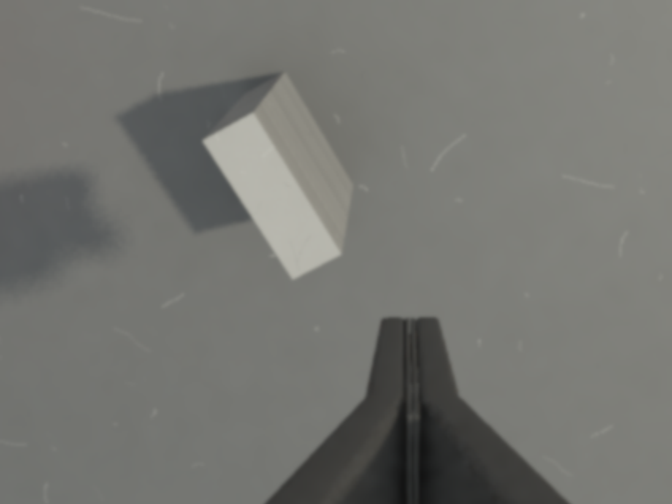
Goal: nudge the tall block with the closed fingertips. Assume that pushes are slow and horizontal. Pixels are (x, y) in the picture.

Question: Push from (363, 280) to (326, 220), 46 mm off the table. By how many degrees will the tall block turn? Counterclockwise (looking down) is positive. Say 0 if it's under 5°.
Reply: 0
